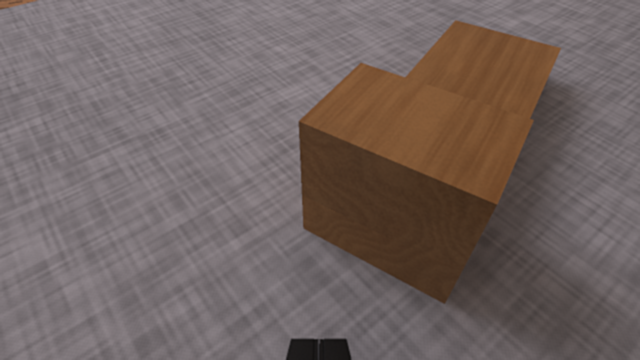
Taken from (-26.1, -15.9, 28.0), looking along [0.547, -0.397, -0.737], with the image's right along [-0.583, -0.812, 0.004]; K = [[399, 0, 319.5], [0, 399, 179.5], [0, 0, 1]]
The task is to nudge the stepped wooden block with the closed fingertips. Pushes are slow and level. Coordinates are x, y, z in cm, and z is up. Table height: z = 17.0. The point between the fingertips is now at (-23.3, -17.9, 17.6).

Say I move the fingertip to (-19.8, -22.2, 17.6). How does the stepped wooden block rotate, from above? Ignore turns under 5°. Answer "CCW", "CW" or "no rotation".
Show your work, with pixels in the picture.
The push goes from (318, 359) to (361, 196).
In the picture, it goes mostly up.
The center of mass is at (441, 132). Projected to the push's height, it's at (436, 151).
The push's line passes left of the center of mass.
Pushing up, left of the center of mass, turns it clockwise.
Answer: CW
